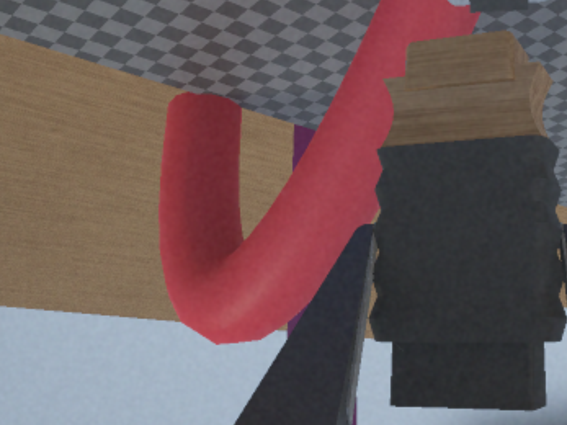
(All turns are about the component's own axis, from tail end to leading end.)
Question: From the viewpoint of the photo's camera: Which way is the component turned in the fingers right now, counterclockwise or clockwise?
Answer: counterclockwise
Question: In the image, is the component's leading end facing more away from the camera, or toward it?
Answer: away
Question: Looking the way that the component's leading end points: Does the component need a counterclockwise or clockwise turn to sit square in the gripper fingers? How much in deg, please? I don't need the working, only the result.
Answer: clockwise, 18.2°
